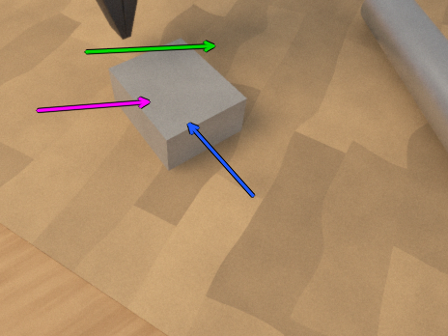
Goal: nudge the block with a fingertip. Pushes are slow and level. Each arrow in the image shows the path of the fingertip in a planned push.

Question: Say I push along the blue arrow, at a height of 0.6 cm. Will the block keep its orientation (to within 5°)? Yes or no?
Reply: Yes
